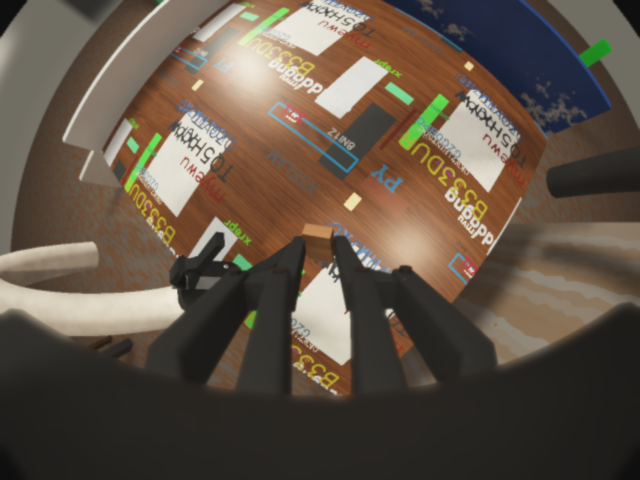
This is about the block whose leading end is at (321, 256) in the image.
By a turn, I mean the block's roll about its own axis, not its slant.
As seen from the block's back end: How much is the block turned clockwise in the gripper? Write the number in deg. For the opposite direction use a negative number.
16
